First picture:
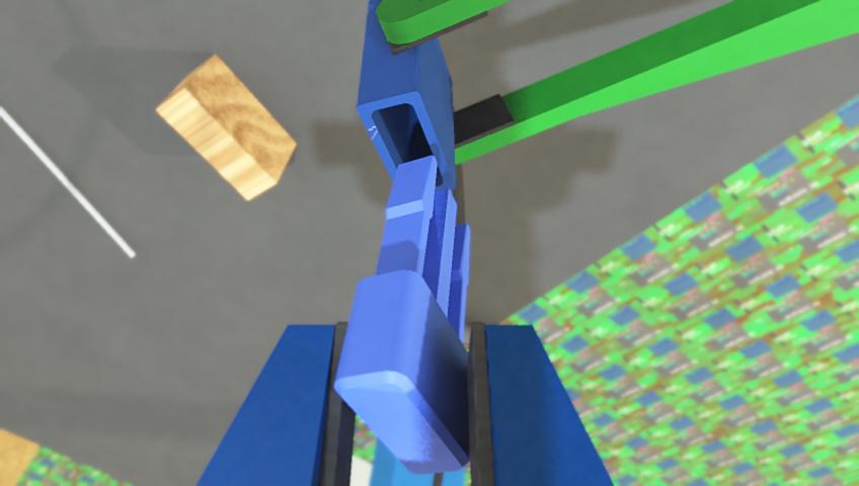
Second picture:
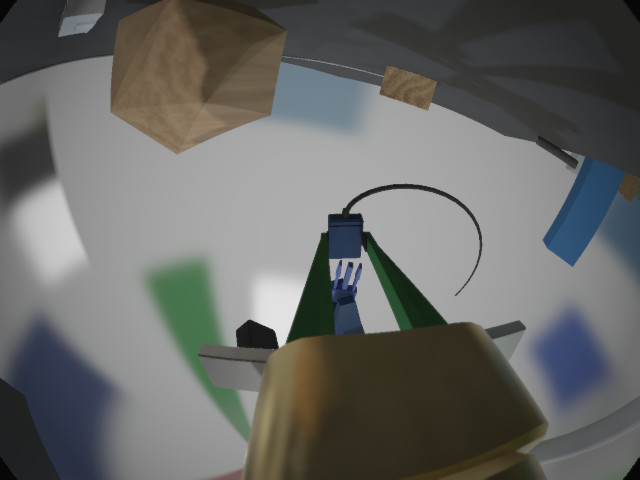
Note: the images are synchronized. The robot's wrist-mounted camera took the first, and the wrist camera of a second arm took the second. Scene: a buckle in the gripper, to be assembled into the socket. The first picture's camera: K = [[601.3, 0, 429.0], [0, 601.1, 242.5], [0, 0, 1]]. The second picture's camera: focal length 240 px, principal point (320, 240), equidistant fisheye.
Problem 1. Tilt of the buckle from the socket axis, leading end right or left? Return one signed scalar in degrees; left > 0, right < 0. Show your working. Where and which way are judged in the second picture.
Leading end at (350, 264)
30 mm back along its center line: (343, 287)
If it were straight, that would be at (349, 289)
The difference has a component of 5.3 px left
At about 1.09 px/mm, that's 5.3 / 1.09 = 4.9 mm
Its back end leans asin(4.9 / 30) = 9° that way, so its leading end points right
Answer: -9
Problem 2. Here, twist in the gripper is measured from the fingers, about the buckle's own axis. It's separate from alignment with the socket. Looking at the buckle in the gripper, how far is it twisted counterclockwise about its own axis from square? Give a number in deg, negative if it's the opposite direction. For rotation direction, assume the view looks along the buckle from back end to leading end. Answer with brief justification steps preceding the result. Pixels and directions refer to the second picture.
Across its leading end, its midline runs from (339, 262) to (362, 266)
Square in the fingers, that would run from (340, 265) to (361, 263)
So it's rolled about 23° counterclockwise
Answer: 23
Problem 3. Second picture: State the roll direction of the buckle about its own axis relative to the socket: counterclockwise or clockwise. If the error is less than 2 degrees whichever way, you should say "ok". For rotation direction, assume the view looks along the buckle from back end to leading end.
counterclockwise
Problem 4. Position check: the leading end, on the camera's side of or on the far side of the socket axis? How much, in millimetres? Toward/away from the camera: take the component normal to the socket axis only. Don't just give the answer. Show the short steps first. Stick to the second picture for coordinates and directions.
The second picture: leading end at (350, 264), socket at (344, 254)
The first picture: leading end at (435, 199), socket at (409, 150)
Let g be the gap along the axis, d the offset away from the second picture's camera, and s the offset to the right in the second picture
s ≈ 6.0 mm
In the second picture it looks 8.3 mm out along the axis: 0.78 g - 0.62 d + 0.01 s = 8.3
In the first picture it looks 5.1 mm across the axis (right is positive): -0.89 d + 0.46 s = 5.1
Solving: g = 8.5 mm, d = -2.6 mm
Answer: camera's side, 2.6 mm
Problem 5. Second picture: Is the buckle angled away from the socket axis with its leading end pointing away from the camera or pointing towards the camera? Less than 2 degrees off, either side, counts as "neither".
neither
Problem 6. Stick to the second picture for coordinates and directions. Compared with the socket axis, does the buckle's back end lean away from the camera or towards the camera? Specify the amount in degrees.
away, 1 degree
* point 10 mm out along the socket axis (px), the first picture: (408, 189)
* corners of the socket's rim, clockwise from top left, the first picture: (368, 111), (411, 101), (445, 184), (408, 192)
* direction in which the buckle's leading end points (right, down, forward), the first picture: [0.09, -0.70, 0.71]
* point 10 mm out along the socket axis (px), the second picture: (343, 263)
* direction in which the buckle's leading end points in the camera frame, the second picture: [0.13, -0.79, -0.60]
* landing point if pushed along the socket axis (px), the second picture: (351, 256)
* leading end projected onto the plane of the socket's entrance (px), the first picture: (435, 167)
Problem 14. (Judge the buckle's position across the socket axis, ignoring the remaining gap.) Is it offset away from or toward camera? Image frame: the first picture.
Away
